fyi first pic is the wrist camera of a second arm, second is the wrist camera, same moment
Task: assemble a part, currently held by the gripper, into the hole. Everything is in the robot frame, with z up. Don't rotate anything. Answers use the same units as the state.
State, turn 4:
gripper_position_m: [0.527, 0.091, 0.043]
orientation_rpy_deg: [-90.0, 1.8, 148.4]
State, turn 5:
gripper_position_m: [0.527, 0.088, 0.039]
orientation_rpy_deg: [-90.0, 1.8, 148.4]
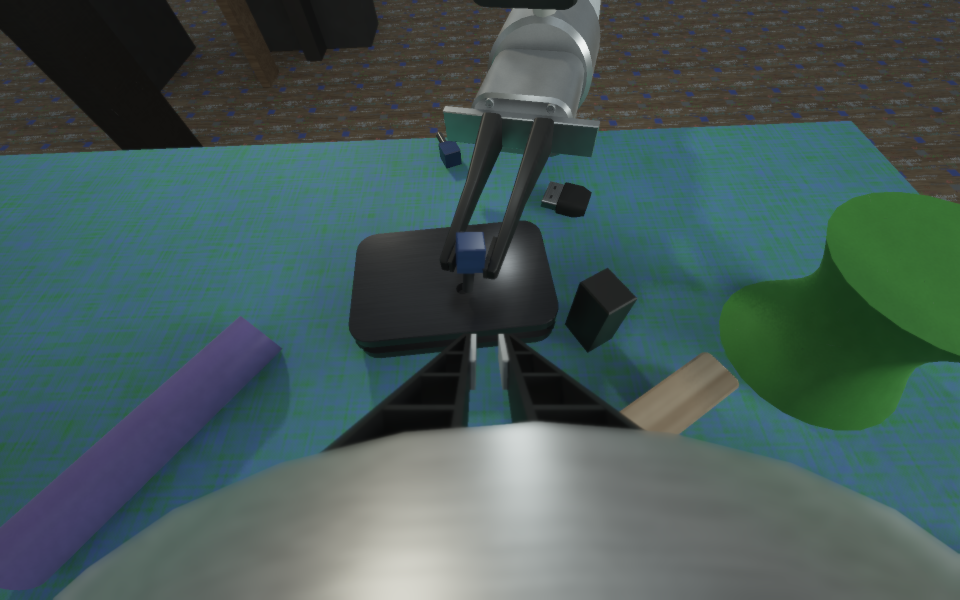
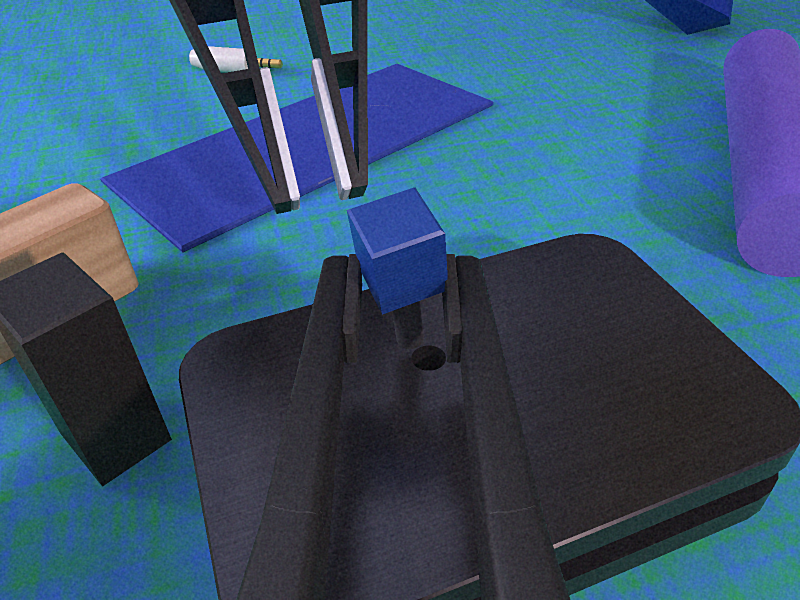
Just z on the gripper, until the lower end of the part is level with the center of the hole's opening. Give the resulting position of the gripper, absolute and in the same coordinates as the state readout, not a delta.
[0.527, 0.088, 0.036]
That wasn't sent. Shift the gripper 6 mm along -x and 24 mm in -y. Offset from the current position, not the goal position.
[-0.006, -0.024, 0.000]
